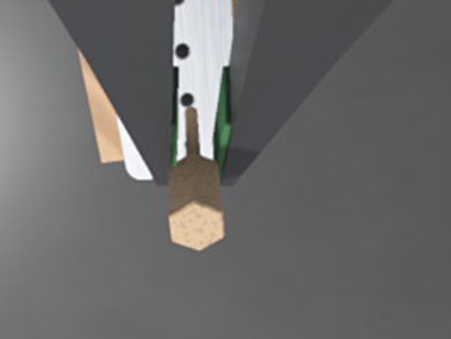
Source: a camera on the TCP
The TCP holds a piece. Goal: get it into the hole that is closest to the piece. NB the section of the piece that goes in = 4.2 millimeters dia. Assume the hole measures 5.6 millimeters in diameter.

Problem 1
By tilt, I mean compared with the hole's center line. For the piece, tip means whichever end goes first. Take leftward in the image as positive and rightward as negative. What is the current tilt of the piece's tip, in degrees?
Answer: -2°
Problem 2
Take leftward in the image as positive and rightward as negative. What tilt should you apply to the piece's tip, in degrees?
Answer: 2°
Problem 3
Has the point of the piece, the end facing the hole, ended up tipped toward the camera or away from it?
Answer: Toward the camera
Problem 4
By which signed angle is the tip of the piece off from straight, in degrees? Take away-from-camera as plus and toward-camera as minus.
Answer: -2°
